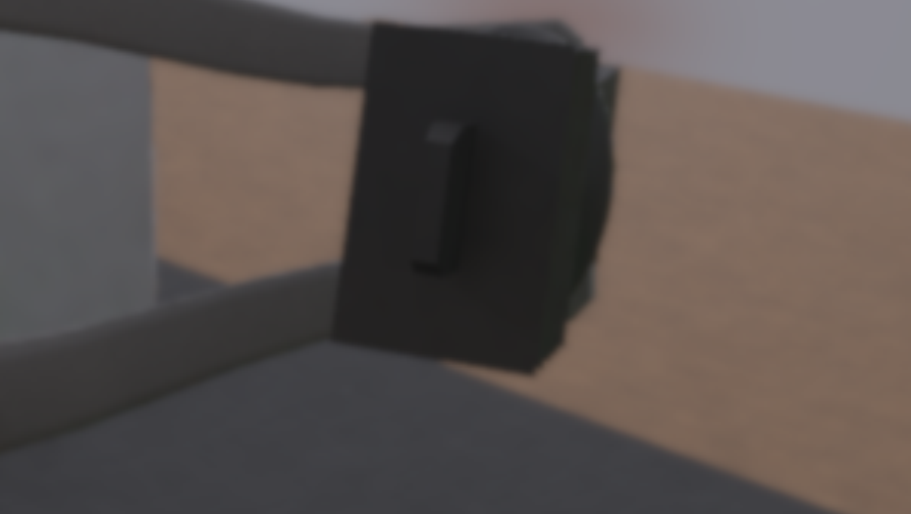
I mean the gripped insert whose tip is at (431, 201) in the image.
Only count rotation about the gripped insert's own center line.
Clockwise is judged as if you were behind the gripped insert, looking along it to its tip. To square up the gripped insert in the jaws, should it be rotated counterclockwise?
No
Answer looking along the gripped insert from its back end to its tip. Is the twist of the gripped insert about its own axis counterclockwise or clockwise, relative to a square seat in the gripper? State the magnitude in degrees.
Counterclockwise, 10 degrees
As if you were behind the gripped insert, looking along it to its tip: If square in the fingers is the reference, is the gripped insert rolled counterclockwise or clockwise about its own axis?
Counterclockwise
